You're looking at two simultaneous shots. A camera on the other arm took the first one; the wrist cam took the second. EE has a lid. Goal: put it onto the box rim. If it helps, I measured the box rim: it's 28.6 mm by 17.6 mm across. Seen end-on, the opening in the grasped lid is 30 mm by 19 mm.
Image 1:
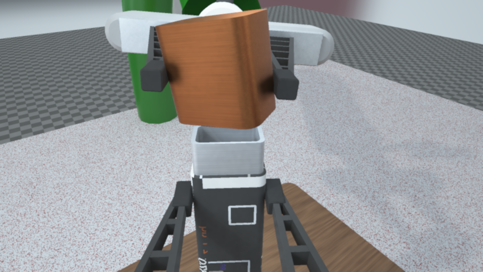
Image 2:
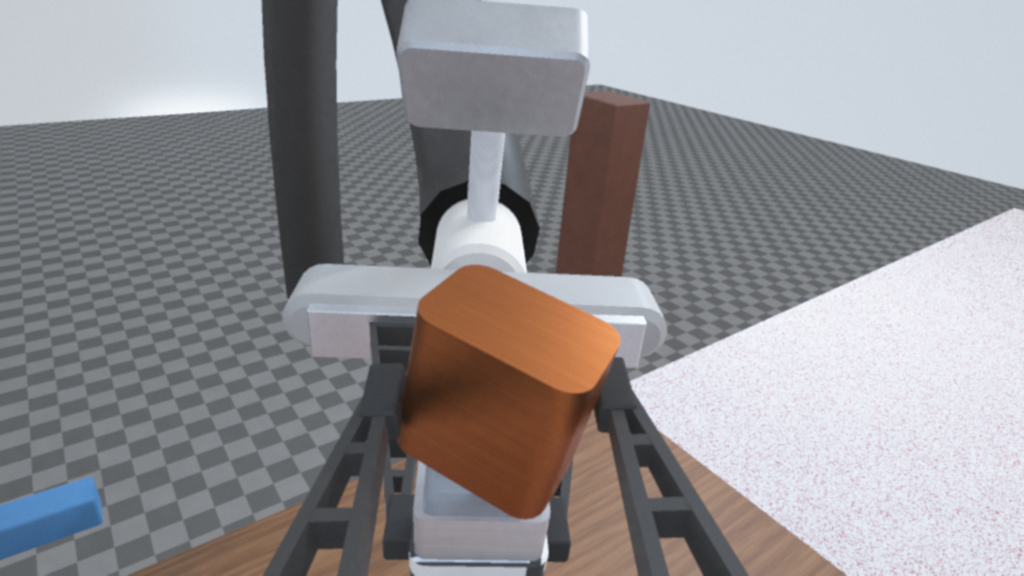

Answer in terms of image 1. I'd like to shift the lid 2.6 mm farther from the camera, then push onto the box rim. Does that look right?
No. Swing the lid's rear end 8 degrees right, pivoting on its leading end. Turn it 29 degrees counterclockwise, as seen from its rear end. Then make that move, and push it straight on.

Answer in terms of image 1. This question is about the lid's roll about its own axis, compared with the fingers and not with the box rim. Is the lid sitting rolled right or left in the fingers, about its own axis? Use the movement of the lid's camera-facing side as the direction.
Left
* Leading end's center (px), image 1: (227, 114)
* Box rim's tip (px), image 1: (227, 133)
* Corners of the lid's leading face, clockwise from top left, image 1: (173, 123), (206, 101), (280, 104), (255, 131)
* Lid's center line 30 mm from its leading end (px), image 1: (213, 32)
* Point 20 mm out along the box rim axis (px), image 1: (226, 85)
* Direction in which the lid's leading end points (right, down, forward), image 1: [0.14, 0.89, 0.44]
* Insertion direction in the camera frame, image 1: [0.00, 0.90, 0.44]
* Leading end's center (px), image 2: (484, 447)
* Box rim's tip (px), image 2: (482, 485)
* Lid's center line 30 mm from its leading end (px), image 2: (515, 340)
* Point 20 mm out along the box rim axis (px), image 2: (487, 421)
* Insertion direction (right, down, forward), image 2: [-0.07, 0.82, 0.57]
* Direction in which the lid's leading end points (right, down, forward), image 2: [-0.21, 0.80, 0.56]
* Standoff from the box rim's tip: 9.3 mm
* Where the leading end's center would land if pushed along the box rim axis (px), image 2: (482, 475)
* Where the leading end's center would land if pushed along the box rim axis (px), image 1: (227, 136)
